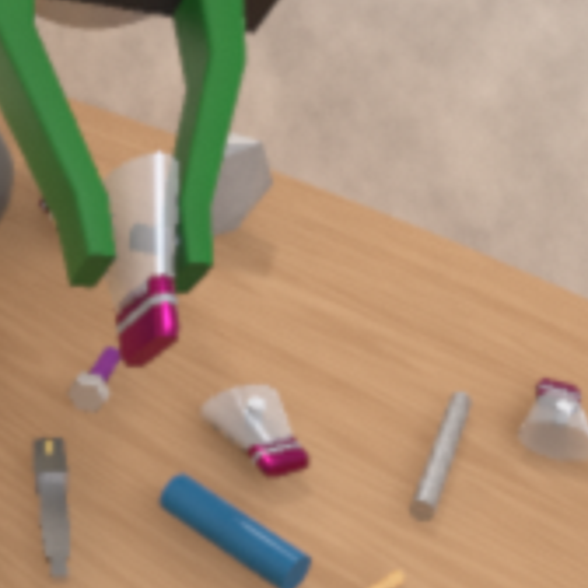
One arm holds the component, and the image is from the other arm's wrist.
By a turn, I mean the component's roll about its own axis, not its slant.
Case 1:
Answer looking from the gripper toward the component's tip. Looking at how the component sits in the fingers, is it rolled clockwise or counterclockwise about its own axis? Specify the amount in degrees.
Counterclockwise, 8 degrees
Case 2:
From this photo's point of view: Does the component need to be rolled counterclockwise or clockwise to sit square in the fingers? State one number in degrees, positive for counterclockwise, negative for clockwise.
8
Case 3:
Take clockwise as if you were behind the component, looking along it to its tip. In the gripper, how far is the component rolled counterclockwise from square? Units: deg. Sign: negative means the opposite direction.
8
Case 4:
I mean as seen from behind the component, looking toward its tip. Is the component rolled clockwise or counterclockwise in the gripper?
Counterclockwise
